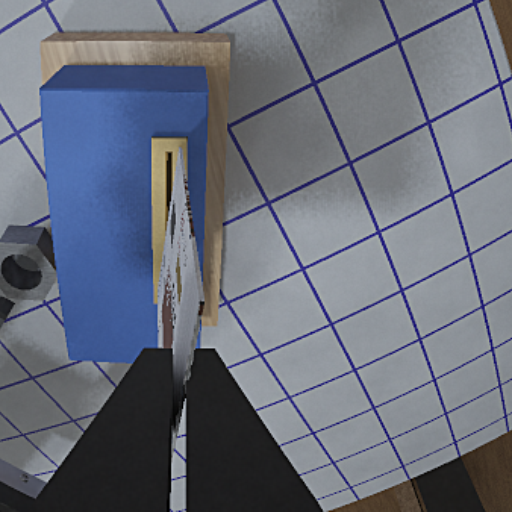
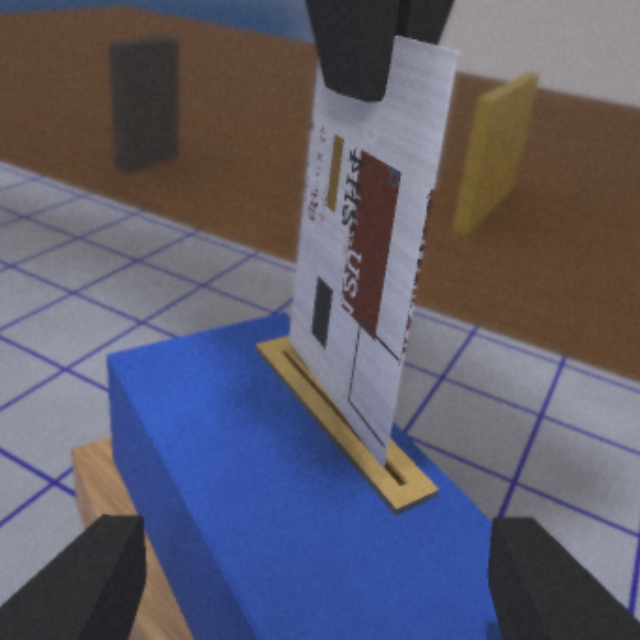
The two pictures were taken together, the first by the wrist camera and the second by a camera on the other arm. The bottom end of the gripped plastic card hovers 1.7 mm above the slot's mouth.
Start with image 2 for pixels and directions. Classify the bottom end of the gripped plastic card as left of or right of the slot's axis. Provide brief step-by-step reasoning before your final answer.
Tip at (330, 395), slot at (335, 407)
Gap along the axis ≈ 1.7 mm
Pushed straight in, it lands at (329, 401)
Its miss has a component of 6.9 px left
Scale that way ≈ 4.07 px/mm
Offset = 6.9 / 4.07 = 1.7 mm
Final answer: left
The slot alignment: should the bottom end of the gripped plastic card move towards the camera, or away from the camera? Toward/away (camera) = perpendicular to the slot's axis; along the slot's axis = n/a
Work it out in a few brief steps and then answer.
Image 2: tip at (330, 395), slot at (335, 407)
Image 1: tip at (168, 223), slot at (169, 228)
Let g be the gap along the axis, d the offset away from image 2's camera, and s the offset to the right in image 2
s ≈ -1.7 mm
In image 2 it looks 2.7 mm out along the axis: 0.78 g + 0.63 d = 2.7
In image 1 it looks -1.6 mm out along the axis: 0.49 g - 0.73 d + 0.48 s = -1.6
Solving: g = 1.7 mm, d = 2.2 mm
Final answer: towards
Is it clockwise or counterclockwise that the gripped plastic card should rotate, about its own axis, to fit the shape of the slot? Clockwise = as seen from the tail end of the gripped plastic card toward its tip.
counterclockwise
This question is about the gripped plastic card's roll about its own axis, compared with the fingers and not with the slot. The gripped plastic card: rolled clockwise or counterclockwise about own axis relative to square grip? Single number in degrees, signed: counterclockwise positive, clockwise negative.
-8
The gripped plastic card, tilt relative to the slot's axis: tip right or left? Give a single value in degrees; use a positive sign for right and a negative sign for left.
-1
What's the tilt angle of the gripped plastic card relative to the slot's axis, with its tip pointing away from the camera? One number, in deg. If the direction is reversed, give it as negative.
-4
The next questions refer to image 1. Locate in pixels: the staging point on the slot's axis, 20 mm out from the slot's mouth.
(167, 259)
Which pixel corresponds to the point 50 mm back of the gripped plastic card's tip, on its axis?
(173, 309)
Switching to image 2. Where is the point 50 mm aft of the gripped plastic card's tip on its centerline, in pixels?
(356, 202)
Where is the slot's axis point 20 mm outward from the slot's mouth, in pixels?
(344, 338)
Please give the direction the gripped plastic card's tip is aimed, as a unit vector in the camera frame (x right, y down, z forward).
[-0.12, 0.92, 0.36]
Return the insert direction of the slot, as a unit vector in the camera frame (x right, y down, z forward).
[-0.10, 0.90, 0.43]
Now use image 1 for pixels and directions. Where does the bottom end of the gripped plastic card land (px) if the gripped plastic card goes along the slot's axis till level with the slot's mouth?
(168, 221)
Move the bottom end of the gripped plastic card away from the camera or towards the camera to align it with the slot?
away
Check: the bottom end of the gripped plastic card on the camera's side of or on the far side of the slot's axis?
camera's side
